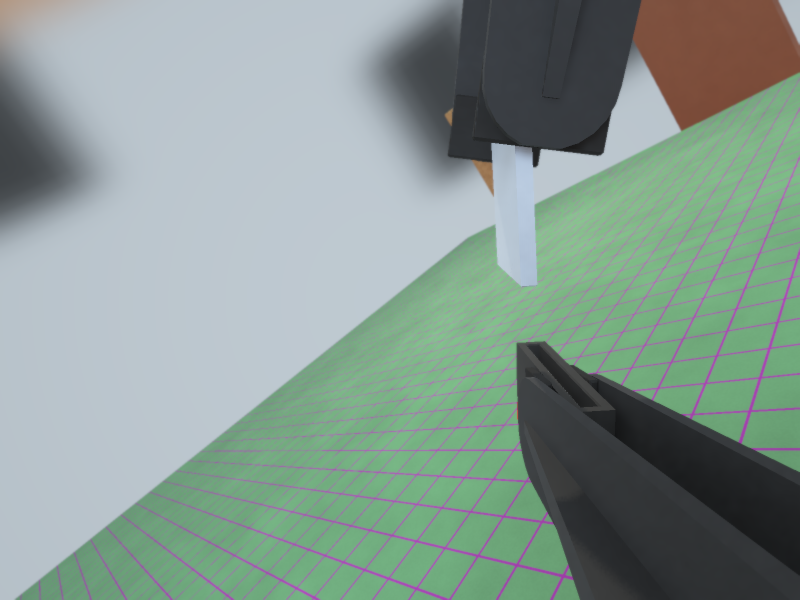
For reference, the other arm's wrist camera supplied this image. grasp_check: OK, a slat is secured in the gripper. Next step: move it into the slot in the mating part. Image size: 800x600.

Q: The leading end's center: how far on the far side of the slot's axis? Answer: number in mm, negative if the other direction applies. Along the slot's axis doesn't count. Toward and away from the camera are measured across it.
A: 2.6

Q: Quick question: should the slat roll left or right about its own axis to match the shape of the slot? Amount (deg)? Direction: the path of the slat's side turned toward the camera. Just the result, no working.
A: right, 5 deg

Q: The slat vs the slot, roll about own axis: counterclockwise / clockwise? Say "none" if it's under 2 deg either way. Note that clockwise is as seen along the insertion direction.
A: clockwise

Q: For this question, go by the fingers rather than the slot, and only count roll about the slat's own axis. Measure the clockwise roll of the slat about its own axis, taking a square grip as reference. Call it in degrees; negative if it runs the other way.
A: 5

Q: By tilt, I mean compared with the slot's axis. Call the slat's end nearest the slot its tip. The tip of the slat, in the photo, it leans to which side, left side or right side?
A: right

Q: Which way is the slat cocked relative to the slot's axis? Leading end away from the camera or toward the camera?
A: toward

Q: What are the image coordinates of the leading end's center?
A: (514, 273)

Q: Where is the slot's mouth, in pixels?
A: (556, 370)

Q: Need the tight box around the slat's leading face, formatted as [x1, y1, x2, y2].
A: [497, 264, 537, 287]

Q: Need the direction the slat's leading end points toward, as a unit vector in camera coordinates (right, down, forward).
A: [0.08, 0.98, 0.17]

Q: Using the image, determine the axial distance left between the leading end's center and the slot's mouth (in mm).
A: 22.0 mm

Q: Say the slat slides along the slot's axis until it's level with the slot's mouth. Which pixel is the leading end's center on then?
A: (514, 364)
